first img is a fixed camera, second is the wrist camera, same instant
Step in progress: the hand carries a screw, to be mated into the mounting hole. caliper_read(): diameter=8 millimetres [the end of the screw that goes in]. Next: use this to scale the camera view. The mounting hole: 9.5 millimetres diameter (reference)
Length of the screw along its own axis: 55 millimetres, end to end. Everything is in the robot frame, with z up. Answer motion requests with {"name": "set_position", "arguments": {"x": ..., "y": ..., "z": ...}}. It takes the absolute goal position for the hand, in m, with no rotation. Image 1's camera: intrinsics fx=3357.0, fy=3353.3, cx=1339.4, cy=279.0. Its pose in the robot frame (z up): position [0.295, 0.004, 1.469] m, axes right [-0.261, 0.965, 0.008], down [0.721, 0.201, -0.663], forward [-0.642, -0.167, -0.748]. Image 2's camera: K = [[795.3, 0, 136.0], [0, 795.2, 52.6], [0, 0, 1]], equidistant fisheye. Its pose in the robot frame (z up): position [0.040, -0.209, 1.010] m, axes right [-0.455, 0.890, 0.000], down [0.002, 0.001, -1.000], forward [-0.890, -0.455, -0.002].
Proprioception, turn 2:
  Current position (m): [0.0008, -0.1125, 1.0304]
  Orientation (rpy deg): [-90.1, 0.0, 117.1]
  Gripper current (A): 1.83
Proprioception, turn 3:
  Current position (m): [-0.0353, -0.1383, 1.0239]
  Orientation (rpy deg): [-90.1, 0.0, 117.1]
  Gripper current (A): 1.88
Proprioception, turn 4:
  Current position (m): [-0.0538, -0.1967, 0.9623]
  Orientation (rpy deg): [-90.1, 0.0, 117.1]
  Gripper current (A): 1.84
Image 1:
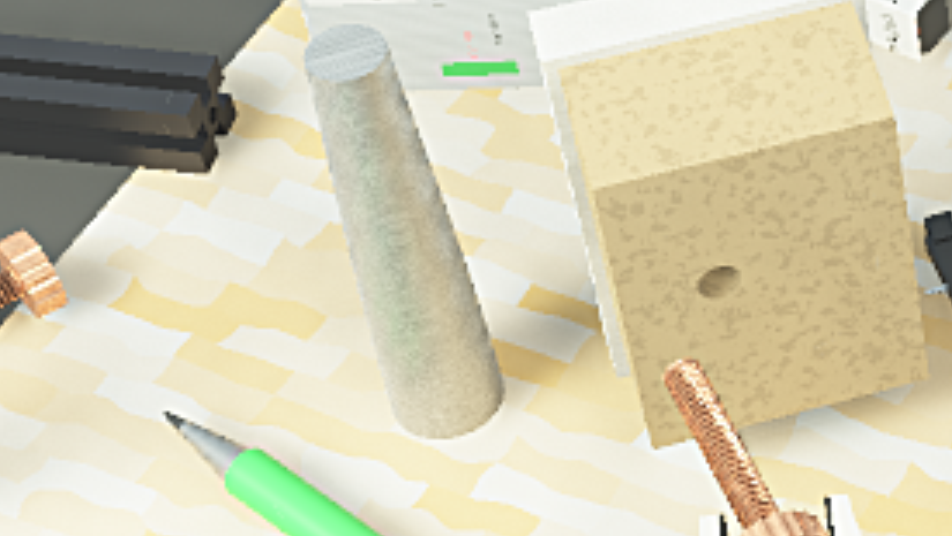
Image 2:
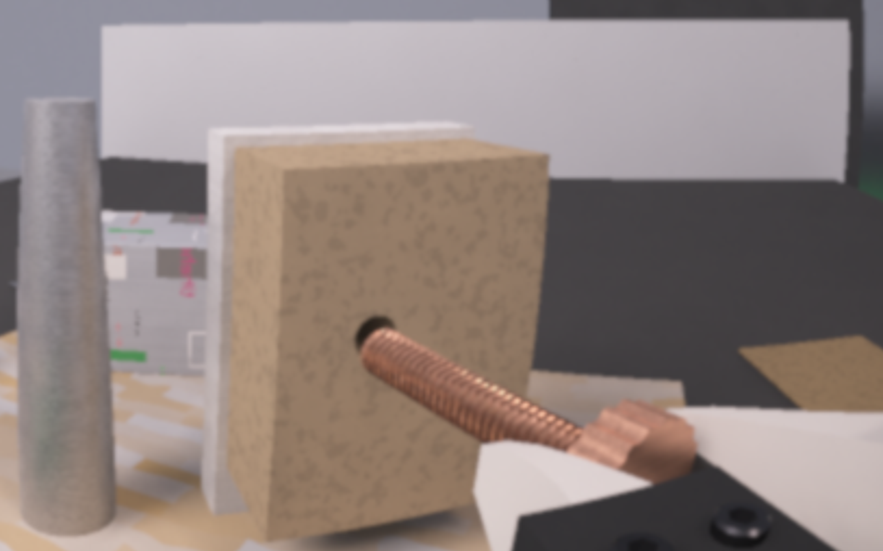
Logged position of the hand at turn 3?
[-0.0353, -0.1383, 1.0239]

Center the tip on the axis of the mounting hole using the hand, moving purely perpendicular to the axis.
{"name": "set_position", "arguments": {"x": -0.0612, "y": -0.1861, "z": 0.9529}}

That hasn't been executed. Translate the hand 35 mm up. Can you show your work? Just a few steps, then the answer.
Now at [-0.0538, -0.1967, 0.9623]
Move by [0.0000, 0.0000, 0.0350]
x: -0.0538 + 0.0000 = -0.0538
y: -0.1967 + 0.0000 = -0.1967
z: 0.9623 + 0.0350 = 0.9973
So: {"name": "set_position", "arguments": {"x": -0.0538, "y": -0.1967, "z": 0.9973}}

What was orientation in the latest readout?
[-90.1, 0.0, 117.1]
